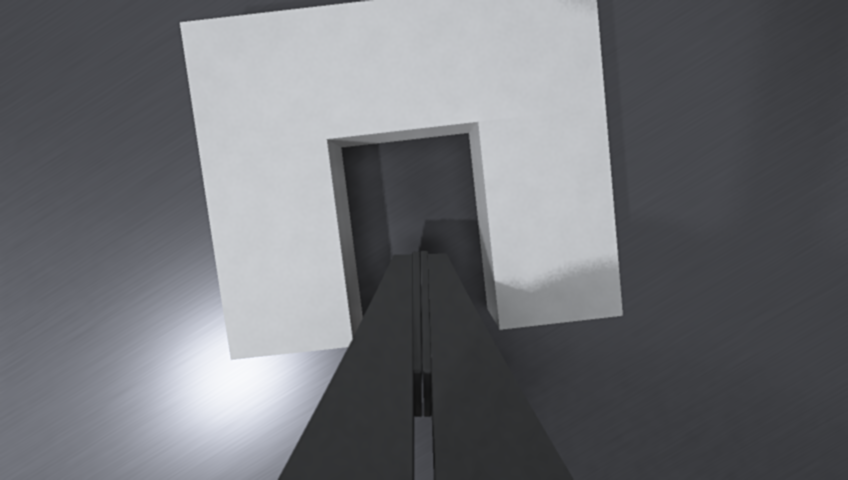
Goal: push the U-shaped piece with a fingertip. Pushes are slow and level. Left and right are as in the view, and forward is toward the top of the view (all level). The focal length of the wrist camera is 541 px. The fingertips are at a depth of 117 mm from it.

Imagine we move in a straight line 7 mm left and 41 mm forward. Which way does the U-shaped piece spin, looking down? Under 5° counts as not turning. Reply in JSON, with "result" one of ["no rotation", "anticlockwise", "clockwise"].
{"result": "no rotation"}

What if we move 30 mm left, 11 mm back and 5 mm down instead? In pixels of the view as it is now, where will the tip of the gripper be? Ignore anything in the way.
[290, 320]

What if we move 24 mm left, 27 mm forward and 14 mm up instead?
[294, 144]
